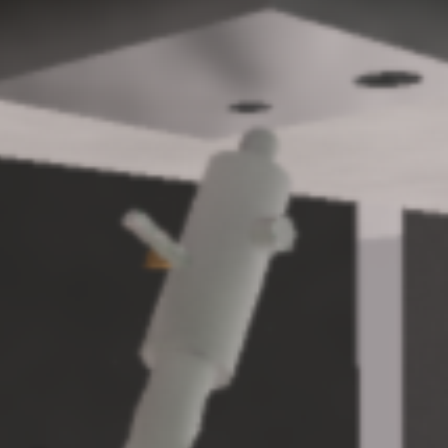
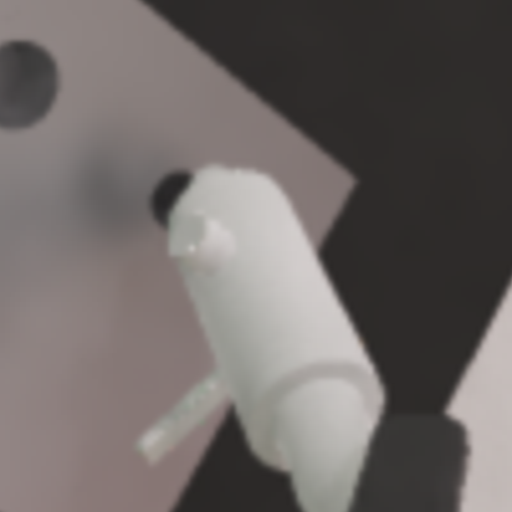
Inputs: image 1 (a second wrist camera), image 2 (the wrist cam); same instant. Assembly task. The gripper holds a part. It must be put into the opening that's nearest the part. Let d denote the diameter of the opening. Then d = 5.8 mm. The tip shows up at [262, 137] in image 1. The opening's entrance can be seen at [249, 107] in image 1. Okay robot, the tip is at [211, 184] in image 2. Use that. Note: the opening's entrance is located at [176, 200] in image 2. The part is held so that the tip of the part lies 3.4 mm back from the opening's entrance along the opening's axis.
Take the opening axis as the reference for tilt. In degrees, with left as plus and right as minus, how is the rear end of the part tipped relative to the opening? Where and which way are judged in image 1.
+16°
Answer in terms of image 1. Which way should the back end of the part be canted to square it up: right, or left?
It should be canted right.
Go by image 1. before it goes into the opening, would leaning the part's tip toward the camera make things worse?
no
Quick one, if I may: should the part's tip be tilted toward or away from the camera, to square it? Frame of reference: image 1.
Toward
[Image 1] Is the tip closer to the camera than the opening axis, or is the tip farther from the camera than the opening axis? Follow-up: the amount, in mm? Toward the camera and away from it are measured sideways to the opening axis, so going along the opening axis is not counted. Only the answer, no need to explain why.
farther, 1.9 mm
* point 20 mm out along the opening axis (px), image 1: [250, 265]
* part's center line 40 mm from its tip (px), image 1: [169, 412]
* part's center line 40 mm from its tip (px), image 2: [340, 469]
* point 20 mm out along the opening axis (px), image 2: [310, 242]
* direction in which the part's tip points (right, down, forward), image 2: [-0.41, -0.47, 0.78]
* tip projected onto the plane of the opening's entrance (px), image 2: [190, 178]
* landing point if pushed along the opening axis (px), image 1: [262, 110]
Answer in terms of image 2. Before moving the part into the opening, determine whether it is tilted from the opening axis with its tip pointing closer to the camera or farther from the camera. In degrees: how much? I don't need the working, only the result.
farther, 12 degrees
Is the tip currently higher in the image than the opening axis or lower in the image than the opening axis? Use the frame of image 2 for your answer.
higher
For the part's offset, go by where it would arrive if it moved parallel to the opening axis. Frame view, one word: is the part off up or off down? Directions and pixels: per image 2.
up
